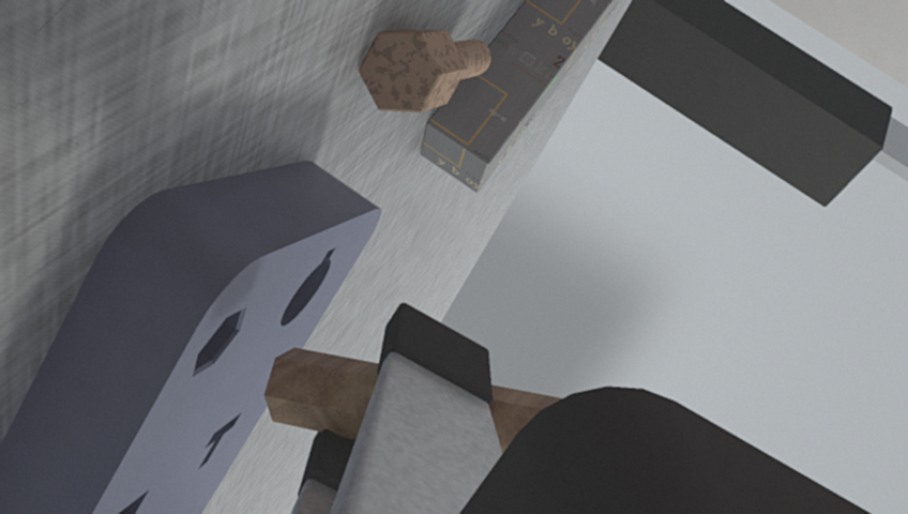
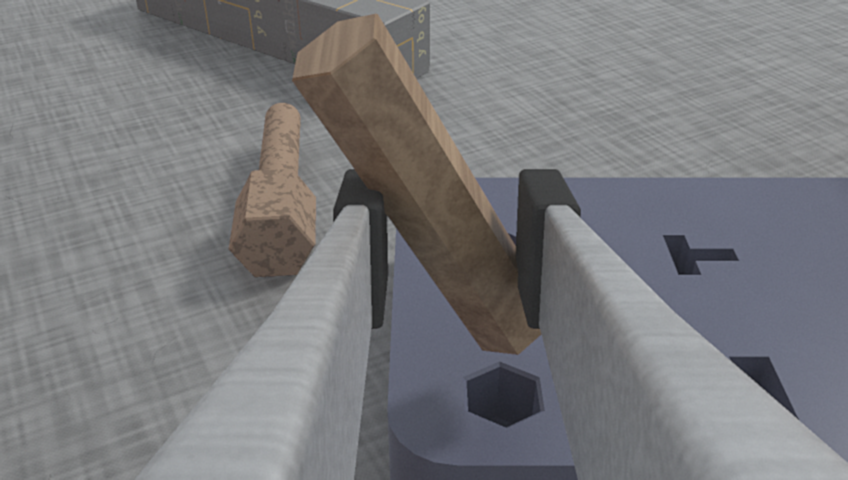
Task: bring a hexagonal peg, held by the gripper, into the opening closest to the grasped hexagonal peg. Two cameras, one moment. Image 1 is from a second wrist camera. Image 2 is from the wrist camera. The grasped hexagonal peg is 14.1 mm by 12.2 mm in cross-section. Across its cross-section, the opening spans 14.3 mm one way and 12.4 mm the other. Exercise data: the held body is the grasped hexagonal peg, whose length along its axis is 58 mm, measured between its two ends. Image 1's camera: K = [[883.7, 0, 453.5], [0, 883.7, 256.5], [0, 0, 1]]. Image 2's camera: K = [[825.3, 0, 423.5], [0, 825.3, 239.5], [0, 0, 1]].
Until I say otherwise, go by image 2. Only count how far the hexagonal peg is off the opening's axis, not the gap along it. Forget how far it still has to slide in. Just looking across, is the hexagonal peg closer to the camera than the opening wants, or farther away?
farther away

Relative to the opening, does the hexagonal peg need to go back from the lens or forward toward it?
Forward toward the lens, 3.5 mm.

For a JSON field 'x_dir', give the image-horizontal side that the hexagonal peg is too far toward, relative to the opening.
right

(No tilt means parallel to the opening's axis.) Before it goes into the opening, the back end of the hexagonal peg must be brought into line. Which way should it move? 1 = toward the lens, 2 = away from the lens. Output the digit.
2

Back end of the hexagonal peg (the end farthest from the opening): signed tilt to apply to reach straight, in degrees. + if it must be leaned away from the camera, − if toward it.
9°

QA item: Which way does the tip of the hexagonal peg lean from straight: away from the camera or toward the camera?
The tip leans 9° away from the camera.

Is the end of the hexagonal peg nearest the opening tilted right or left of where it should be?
right
